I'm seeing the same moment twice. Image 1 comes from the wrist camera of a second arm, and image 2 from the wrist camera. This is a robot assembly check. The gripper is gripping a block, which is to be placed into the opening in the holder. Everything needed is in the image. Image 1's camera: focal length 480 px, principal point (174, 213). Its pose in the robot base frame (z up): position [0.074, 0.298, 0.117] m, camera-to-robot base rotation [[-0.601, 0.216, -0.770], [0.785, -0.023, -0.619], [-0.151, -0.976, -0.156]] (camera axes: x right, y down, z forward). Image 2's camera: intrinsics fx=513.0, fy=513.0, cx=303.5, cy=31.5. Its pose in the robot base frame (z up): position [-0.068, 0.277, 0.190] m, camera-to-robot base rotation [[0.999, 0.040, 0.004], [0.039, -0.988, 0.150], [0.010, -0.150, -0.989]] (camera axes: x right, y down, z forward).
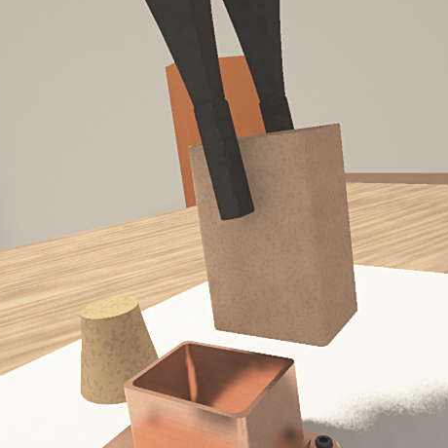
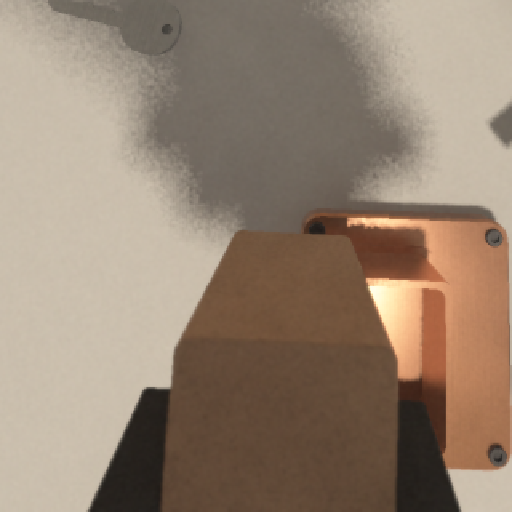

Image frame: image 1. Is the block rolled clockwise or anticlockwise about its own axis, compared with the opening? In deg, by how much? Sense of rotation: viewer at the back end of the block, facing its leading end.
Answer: 1° clockwise
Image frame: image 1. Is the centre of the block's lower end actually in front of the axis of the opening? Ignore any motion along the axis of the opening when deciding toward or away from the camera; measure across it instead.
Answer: no
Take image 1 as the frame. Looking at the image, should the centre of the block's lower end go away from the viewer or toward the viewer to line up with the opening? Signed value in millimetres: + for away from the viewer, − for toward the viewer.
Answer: -14.1
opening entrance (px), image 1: (208, 372)
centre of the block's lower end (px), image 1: (285, 319)
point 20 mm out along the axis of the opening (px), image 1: (199, 315)
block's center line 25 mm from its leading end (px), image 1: (277, 249)
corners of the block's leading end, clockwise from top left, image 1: (212, 330), (255, 298), (360, 309), (326, 348)
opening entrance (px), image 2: (385, 369)
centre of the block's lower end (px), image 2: (288, 315)
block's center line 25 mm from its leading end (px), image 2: (285, 363)
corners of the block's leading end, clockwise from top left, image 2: (232, 229), (352, 235), (346, 406), (221, 399)
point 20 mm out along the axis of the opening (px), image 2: (399, 413)
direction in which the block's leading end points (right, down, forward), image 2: [-0.01, 0.15, 0.99]
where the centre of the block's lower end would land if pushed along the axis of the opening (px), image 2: (289, 302)
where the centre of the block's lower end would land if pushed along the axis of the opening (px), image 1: (288, 345)
